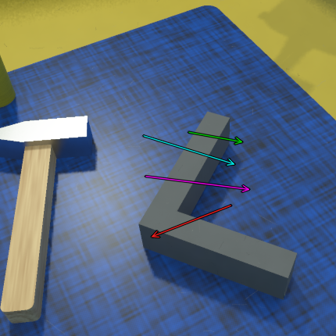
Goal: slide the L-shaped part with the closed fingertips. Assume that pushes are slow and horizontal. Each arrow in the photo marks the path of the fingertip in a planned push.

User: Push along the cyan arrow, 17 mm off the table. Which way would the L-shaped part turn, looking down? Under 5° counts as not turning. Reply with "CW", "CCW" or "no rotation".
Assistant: CW
